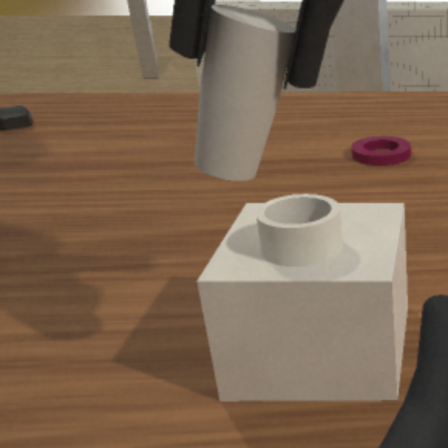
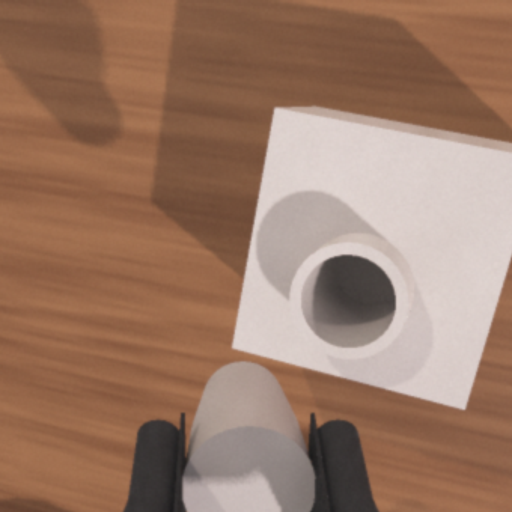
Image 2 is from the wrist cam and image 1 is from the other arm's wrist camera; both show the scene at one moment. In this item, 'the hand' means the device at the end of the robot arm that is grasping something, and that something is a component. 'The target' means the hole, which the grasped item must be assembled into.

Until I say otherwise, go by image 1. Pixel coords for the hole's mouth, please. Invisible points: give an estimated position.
(298, 210)
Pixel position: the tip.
(225, 168)
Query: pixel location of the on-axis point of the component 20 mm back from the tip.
(239, 97)
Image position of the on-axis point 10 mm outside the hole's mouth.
(295, 179)
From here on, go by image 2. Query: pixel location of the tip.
(242, 399)
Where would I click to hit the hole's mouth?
(347, 302)
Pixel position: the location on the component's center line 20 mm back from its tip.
(245, 437)
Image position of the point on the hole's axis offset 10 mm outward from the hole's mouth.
(339, 313)
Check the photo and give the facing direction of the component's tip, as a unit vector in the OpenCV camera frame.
[0.00, -0.31, 0.95]
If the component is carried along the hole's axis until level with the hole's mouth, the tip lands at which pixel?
(269, 368)
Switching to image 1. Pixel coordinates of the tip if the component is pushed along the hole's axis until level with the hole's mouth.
(236, 237)
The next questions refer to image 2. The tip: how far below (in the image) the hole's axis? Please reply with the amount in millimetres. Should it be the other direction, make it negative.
16.5
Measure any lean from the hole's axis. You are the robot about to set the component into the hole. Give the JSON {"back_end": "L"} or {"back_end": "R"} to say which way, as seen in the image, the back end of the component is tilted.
{"back_end": "R"}
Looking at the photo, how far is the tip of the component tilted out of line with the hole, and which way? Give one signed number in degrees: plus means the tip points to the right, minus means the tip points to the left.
-18°
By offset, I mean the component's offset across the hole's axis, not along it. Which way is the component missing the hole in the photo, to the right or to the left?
It's missing it to the left.
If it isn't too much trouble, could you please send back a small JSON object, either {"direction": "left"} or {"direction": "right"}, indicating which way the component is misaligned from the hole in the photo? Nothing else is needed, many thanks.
{"direction": "left"}
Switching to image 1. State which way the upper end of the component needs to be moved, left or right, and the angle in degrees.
Left, 18 degrees
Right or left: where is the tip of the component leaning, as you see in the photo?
left
